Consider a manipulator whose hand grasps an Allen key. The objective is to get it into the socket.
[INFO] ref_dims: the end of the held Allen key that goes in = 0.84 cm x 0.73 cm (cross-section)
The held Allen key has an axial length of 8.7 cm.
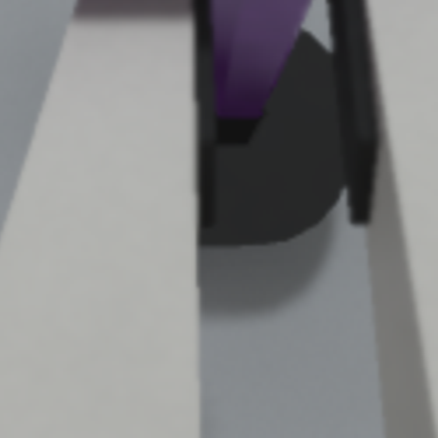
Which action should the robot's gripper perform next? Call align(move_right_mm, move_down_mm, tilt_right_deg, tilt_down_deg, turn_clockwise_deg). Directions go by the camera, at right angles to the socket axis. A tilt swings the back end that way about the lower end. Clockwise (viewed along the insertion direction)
align(0.0, 0.1, 0, 0, 0)
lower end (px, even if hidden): (238, 83)
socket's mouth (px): (229, 114)
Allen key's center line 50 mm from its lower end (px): (256, 10)
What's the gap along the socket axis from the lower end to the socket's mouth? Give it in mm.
Hard to tell from nearly end-on: probably 21 to 44 mm. A side view would help.
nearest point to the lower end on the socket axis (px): (238, 84)
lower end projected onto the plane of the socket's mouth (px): (229, 114)
